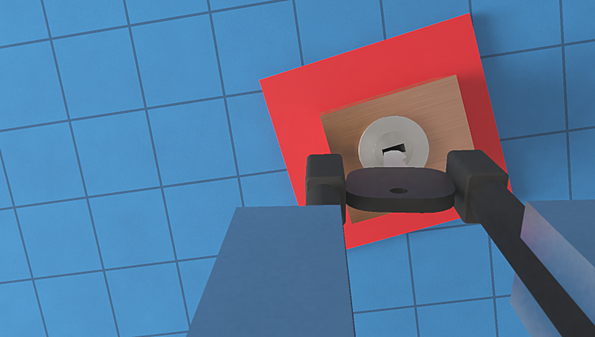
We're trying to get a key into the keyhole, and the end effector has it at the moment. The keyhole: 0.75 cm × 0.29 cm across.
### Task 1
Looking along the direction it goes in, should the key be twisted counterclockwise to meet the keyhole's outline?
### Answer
Yes.

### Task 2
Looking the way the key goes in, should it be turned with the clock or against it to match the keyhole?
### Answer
Against it

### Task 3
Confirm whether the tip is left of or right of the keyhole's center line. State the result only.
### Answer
left

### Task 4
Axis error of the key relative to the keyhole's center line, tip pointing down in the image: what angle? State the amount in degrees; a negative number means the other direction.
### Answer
-6

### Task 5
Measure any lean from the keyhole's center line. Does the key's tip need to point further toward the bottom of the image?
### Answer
Yes

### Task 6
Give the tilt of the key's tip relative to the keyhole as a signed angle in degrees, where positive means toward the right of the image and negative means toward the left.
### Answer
+8°

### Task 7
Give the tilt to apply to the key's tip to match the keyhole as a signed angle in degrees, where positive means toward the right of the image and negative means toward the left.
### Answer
-8°

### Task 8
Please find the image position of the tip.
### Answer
[394, 154]

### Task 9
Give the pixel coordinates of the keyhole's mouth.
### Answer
[393, 150]

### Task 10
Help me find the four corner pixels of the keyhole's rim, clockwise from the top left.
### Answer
[381, 149], [403, 143], [406, 151], [384, 157]

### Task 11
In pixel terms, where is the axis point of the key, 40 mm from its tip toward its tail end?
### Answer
[398, 195]

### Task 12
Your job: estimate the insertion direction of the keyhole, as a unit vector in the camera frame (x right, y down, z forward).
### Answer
[0.05, -0.16, 0.99]

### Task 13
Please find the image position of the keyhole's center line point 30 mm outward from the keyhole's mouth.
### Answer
[412, 164]

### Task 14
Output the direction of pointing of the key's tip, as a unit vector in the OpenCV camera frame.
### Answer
[0.19, -0.27, 0.94]

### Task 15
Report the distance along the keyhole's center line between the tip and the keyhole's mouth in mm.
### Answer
Hard to tell from nearly end-on: probably 0 to 10 mm. A side view would settle it.

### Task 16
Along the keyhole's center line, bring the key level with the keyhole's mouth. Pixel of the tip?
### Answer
[391, 151]
